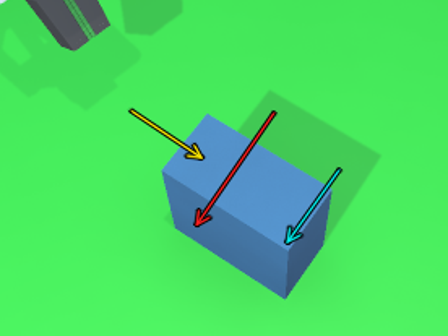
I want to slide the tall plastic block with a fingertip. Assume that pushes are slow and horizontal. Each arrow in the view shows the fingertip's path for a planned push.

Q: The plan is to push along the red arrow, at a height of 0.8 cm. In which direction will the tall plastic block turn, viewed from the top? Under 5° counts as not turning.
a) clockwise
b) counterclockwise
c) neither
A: b
